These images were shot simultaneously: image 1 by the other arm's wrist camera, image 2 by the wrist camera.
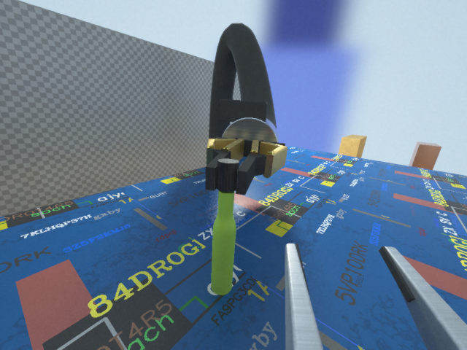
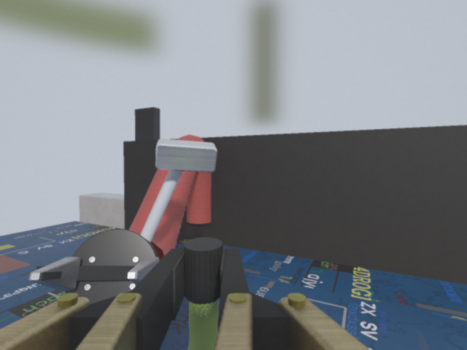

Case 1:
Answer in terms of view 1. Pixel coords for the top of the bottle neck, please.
(226, 190)
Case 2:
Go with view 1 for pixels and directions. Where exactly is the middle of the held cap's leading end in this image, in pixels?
(226, 188)
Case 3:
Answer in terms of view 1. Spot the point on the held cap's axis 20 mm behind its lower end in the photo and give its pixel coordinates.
(228, 163)
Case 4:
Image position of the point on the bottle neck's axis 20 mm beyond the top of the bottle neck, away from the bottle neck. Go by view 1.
(227, 166)
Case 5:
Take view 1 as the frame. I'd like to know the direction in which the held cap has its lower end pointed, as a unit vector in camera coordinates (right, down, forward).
[-0.07, 0.96, 0.27]
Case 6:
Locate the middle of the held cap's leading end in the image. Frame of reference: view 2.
(203, 292)
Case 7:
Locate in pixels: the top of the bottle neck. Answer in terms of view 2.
(203, 296)
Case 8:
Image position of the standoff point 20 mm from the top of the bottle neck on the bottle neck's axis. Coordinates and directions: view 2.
(203, 252)
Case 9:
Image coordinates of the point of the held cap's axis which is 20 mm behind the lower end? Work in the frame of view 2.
(203, 248)
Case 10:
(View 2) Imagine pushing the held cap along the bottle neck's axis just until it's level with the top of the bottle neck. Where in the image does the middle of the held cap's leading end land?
(203, 297)
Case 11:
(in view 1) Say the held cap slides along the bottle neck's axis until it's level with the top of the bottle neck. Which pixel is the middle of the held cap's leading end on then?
(226, 190)
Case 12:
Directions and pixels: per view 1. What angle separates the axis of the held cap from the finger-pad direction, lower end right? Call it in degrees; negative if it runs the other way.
0
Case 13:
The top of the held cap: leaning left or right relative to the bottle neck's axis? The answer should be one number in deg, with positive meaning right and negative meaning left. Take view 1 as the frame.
0
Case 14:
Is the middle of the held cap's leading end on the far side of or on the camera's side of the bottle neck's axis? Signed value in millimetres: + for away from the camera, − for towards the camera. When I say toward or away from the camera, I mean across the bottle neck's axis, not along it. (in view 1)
0.1
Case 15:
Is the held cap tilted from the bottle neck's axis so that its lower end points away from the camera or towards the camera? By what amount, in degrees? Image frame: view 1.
towards, 3°
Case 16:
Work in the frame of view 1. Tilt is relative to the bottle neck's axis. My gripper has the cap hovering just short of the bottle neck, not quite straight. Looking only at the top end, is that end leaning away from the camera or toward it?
Away from the camera.
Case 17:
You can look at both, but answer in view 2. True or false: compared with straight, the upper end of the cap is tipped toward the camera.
True
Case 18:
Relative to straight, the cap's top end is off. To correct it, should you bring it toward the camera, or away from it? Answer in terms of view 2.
away
